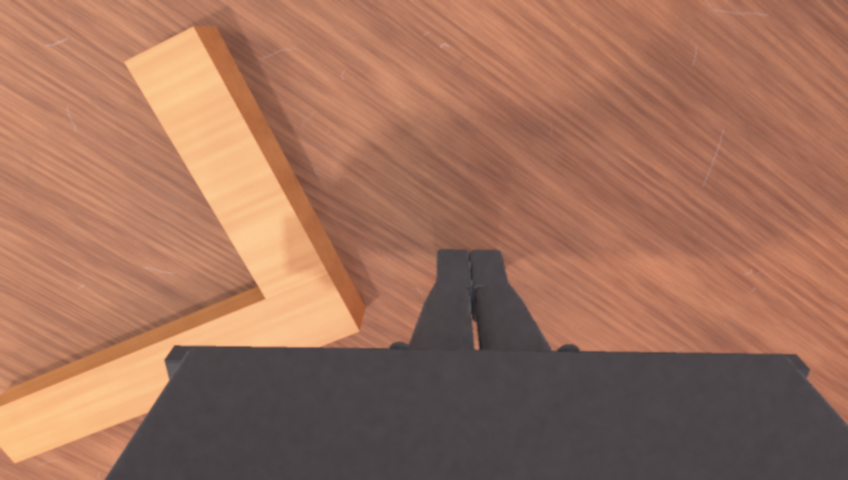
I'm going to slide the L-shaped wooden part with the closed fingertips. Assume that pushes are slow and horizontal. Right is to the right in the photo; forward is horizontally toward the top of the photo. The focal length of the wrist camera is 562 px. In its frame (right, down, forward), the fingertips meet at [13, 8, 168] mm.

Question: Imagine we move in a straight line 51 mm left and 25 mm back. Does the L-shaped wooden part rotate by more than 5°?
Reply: Yes

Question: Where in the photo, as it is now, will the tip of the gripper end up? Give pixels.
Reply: [306, 336]

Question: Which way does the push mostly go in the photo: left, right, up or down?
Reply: left

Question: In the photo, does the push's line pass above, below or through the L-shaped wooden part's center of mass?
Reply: Below it

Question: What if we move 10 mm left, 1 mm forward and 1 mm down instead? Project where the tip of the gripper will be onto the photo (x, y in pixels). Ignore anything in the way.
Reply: [433, 260]

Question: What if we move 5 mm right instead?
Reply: [484, 266]
